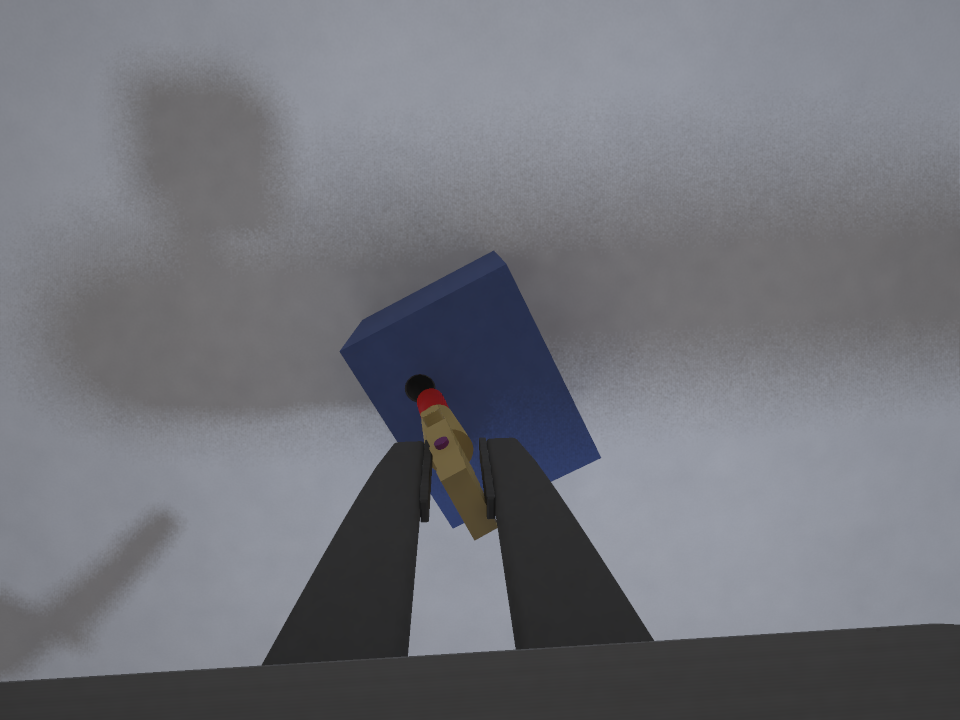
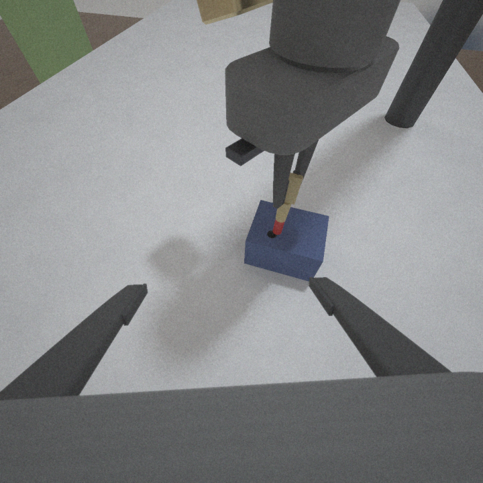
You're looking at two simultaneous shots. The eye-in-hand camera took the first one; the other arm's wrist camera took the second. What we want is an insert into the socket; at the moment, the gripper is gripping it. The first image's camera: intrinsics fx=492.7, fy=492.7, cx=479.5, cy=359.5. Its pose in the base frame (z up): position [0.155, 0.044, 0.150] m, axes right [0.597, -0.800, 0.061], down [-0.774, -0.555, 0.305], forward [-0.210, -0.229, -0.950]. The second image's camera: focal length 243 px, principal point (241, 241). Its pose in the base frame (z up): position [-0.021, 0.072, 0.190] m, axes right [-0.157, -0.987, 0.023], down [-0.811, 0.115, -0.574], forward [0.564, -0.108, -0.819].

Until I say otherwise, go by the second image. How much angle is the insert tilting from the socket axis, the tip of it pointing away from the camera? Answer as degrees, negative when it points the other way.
-10

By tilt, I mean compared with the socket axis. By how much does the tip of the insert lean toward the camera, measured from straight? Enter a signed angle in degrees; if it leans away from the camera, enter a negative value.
10°

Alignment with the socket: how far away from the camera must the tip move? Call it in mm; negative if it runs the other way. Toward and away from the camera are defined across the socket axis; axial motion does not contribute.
-1.3

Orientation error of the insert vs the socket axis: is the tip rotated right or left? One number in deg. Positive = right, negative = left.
-2

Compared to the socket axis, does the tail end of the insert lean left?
No
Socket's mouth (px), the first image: (420, 388)
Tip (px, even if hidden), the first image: (430, 401)
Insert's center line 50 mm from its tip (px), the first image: (461, 482)
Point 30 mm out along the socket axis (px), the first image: (413, 433)
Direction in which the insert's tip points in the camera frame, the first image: [-0.22, -0.25, 0.94]
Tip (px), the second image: (276, 231)
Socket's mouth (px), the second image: (272, 234)
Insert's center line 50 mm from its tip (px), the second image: (290, 184)
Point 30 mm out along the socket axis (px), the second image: (276, 212)
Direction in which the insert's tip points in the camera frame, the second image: [-0.09, 0.69, 0.72]
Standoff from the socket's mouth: 3.4 mm
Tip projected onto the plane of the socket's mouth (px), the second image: (276, 234)
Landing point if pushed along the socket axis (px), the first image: (430, 396)

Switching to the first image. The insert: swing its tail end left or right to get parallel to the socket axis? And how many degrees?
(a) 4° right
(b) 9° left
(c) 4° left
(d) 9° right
b

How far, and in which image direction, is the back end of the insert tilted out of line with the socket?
9° to the right
